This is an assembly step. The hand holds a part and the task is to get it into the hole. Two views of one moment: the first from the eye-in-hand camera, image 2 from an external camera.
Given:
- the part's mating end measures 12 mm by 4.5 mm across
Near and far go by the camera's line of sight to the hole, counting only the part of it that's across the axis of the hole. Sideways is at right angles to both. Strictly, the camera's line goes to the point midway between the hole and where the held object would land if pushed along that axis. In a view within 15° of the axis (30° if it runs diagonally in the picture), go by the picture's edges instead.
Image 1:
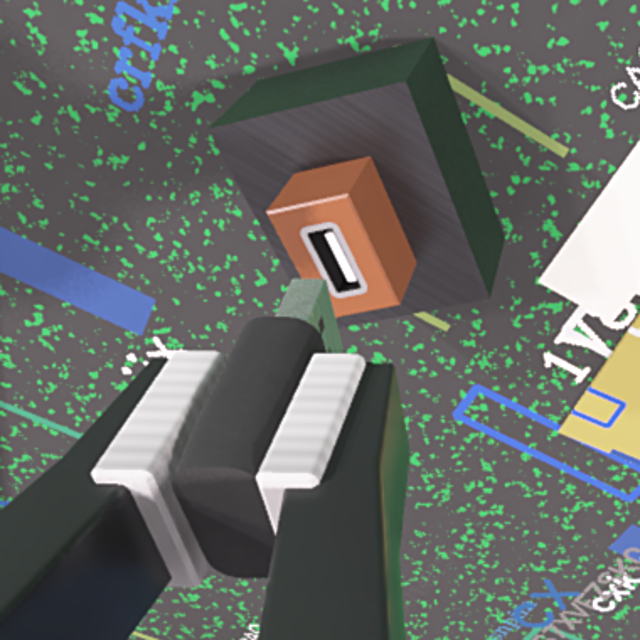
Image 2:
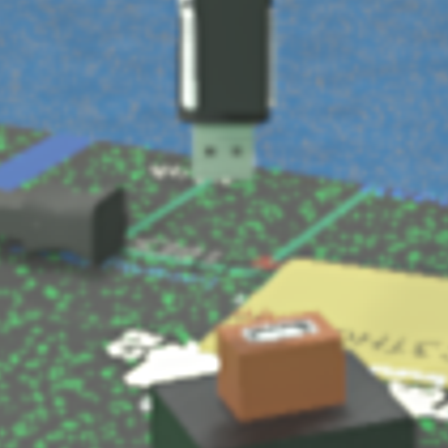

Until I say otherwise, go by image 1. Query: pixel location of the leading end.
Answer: (318,314)
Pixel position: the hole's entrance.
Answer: (334,261)
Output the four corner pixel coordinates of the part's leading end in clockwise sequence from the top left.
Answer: (291,277), (326,277), (343,349), (311,349)
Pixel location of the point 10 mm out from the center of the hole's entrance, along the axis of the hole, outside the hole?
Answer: (317,293)
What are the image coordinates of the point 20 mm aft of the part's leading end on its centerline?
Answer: (277,419)
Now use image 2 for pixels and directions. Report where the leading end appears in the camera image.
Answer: (222,175)
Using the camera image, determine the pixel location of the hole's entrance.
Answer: (280,330)
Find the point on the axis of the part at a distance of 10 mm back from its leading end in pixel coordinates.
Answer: (223,128)
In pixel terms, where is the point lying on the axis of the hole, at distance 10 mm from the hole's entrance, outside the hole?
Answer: (279,285)
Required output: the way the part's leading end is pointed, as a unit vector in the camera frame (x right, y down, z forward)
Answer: [-0.08, 0.96, 0.27]
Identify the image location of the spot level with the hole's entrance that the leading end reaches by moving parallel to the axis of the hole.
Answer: (225,317)
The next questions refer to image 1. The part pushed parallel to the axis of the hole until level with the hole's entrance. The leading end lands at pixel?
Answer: (375,207)
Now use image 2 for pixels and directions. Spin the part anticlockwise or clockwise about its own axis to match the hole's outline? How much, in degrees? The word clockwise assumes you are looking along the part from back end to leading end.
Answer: Anticlockwise, 14°
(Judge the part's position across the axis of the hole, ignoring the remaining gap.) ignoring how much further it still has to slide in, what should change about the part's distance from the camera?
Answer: make it closer
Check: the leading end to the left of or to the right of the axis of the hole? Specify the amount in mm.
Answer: Left, 11.1 mm
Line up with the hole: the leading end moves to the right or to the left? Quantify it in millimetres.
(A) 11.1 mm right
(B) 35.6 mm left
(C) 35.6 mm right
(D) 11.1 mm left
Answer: A
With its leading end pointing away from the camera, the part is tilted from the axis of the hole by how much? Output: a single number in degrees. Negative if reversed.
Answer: -3
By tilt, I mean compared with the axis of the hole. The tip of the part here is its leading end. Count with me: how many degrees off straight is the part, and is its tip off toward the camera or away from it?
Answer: 3 degrees, toward the camera.
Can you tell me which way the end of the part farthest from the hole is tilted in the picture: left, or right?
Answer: Right
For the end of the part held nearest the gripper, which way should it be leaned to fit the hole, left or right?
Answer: left
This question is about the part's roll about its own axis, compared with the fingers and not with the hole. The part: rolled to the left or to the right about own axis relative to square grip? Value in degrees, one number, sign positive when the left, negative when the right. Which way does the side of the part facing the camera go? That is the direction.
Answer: 0
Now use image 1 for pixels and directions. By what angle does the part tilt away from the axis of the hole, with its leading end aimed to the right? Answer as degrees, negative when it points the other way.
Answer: -4
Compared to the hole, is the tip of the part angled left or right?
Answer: Left.
